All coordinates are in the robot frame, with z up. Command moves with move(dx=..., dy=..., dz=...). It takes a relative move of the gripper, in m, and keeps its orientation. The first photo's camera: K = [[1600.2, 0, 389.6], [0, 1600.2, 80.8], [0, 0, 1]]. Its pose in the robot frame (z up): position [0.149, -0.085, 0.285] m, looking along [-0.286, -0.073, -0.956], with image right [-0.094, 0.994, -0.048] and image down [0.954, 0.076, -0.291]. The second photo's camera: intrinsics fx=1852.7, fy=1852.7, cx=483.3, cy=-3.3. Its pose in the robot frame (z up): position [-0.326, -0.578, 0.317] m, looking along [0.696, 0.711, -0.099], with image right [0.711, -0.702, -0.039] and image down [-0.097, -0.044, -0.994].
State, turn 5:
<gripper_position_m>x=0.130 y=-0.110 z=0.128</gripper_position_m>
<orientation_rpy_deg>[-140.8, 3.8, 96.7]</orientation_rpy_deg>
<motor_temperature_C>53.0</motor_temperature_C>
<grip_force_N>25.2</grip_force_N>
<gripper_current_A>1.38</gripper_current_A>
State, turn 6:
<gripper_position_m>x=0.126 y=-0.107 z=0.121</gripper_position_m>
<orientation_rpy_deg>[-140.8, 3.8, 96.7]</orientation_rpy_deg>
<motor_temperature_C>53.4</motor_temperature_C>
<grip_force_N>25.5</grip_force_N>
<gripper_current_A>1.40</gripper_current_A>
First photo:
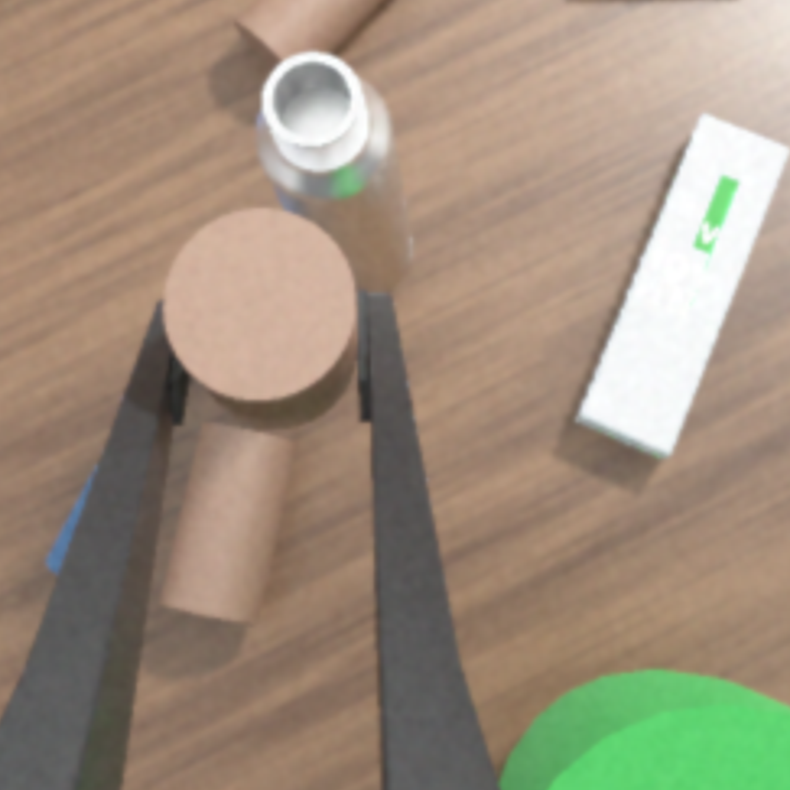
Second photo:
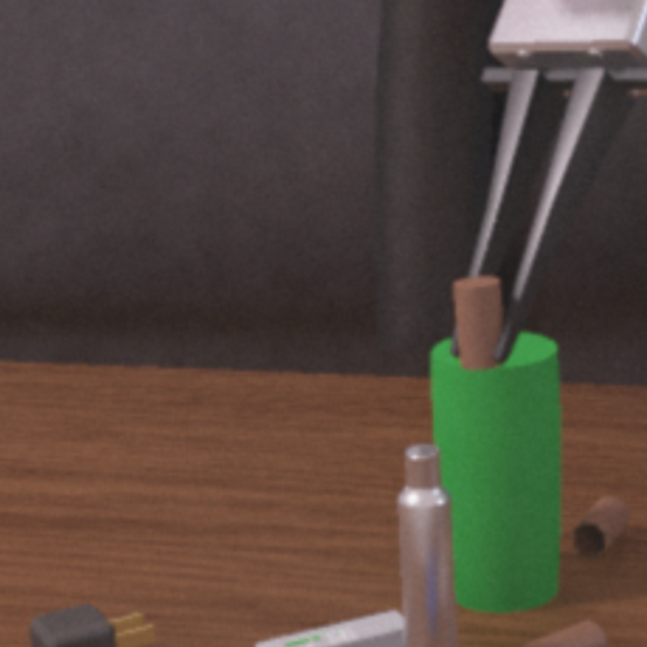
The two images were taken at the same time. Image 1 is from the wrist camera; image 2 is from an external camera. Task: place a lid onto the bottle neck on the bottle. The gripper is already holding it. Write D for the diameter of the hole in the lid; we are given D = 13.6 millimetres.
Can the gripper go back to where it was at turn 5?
move(dx=0.004, dy=-0.003, dz=0.007)

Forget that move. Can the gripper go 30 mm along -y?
move(dx=0.000, dy=-0.030, dz=0.000)

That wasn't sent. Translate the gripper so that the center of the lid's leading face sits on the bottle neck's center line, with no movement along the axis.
move(dx=-0.034, dy=-0.002, dz=0.000)
